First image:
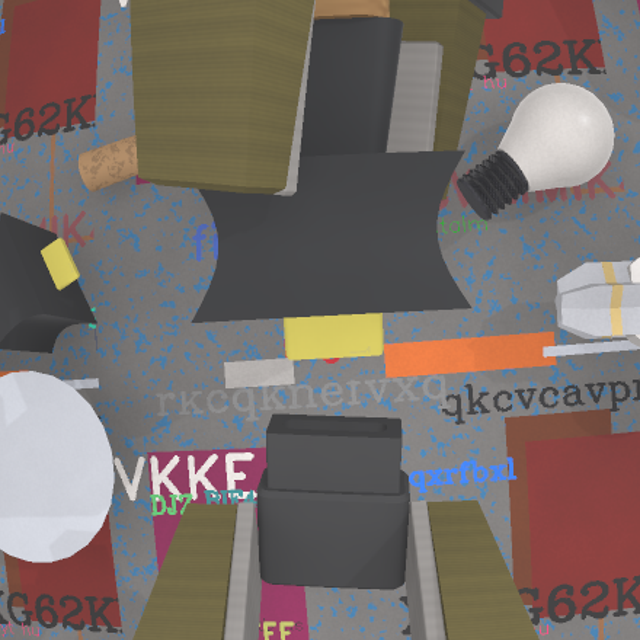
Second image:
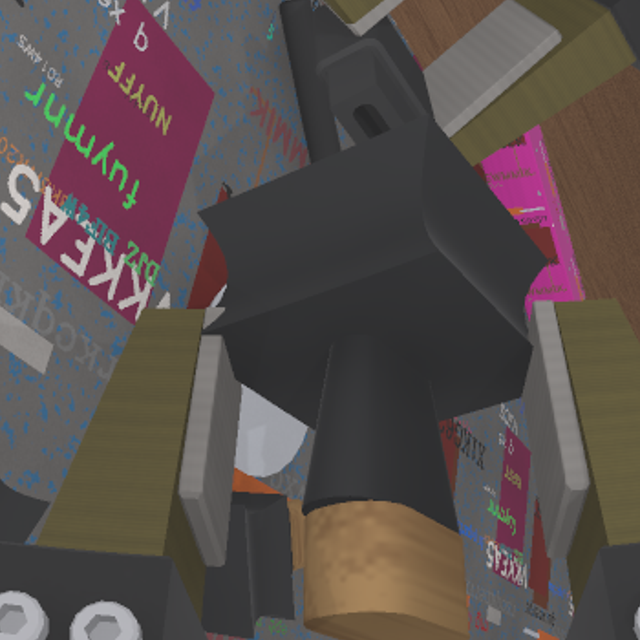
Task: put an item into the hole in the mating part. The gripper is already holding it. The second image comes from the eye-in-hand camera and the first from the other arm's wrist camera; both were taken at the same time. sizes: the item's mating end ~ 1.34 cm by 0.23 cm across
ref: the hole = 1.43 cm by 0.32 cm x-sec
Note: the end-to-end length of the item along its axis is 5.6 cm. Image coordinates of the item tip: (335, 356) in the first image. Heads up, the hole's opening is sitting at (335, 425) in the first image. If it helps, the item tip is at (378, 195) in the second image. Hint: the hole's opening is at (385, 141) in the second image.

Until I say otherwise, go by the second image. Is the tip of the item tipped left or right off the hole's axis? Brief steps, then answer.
Tip at (378, 195)
50 mm back along its center line: (388, 574)
If it were straight, that would be at (434, 547)
The difference has a component of 52.1 px left
At about 10.45 px/mm, that's 52.1 / 10.45 = 5.0 mm
Its tail end leans asin(5.0 / 50) = 6° that way, so its tip points right
=> Right

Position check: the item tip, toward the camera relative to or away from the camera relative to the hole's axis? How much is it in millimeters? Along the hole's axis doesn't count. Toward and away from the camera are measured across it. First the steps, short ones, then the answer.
The second image: tip at (378, 195), hole at (385, 141)
The first image: tip at (335, 356), hole at (335, 425)
Let g be the gap along the axis, d the offset away from the second image's camera, and s the offset to the right in the second image
s ≈ -2.0 mm
In the second image it looks 6.7 mm out along the axis: 0.64 g + 0.77 d + 0.01 s = 6.7
In the first image it looks 9.4 mm out along the axis: 0.92 g + 0.16 d - 0.35 s = 9.4
Solving: g = 9.3 mm, d = 1.0 mm
=> Away, 1.0 mm

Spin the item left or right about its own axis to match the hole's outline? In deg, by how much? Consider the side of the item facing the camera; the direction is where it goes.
Right, 3°

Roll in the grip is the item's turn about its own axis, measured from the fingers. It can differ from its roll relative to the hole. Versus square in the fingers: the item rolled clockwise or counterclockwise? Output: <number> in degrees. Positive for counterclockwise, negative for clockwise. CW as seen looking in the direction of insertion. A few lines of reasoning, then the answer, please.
Across its tip, its midline runs from (371, 198) to (385, 192)
Square in the fingers, that would run from (369, 195) to (386, 195)
So it's rolled about 31° counterclockwise
=> 31

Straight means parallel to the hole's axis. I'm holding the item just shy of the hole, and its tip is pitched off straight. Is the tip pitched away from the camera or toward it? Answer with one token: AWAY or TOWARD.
TOWARD

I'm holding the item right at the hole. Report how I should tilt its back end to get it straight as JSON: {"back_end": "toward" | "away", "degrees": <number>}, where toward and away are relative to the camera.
{"back_end": "toward", "degrees": 7}

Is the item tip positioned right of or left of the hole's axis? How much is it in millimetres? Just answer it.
Left, 2.0 mm

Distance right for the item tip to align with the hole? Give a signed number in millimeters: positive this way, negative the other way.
2.0

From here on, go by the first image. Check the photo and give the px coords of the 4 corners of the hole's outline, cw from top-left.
(285, 419), (386, 423), (387, 432), (282, 428)

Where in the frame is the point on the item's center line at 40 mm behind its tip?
(320, 64)

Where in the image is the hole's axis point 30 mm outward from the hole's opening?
(339, 206)

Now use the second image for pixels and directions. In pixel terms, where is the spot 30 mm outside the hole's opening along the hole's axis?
(413, 307)

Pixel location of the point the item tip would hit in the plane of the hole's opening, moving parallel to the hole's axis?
(371, 149)

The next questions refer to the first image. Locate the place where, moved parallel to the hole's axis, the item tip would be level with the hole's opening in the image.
(333, 419)

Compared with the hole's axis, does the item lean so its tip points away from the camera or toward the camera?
Toward

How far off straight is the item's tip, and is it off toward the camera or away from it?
8°, toward the camera
